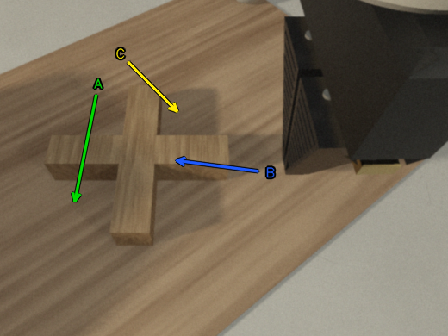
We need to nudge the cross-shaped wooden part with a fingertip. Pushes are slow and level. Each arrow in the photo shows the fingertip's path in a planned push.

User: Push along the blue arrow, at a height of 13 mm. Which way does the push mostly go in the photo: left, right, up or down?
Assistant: left

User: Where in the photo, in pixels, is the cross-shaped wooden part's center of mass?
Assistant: (140, 158)

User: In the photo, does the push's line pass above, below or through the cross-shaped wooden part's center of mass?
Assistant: Through it

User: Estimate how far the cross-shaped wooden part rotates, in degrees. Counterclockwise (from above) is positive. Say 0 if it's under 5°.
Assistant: 0
